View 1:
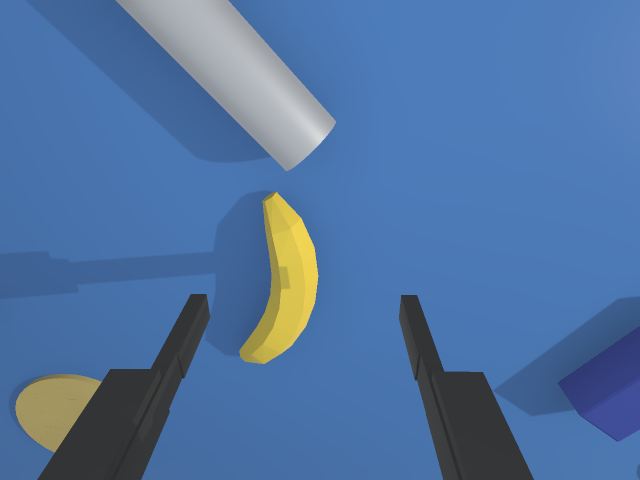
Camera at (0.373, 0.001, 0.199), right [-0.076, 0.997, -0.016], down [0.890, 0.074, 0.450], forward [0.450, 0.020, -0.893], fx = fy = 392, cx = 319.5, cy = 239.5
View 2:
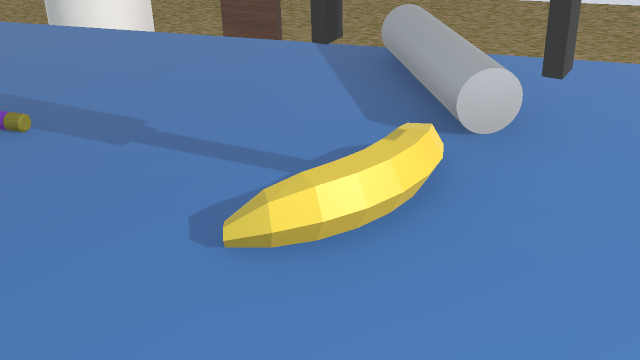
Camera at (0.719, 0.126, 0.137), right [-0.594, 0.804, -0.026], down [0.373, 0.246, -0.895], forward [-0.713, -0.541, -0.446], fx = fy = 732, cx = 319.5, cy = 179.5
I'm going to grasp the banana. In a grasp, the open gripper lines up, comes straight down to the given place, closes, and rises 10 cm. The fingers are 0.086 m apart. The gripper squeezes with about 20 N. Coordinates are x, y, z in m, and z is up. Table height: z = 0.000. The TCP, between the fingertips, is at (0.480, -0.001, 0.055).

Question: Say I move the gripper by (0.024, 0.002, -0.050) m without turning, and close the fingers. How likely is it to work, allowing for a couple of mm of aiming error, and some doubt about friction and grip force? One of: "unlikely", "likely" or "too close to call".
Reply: likely

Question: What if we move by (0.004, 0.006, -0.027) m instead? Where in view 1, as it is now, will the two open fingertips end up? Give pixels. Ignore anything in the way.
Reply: (234, 281) and (401, 281)

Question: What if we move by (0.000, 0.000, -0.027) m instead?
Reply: (222, 273) and (390, 274)

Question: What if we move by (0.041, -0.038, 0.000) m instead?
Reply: (135, 366) and (309, 368)
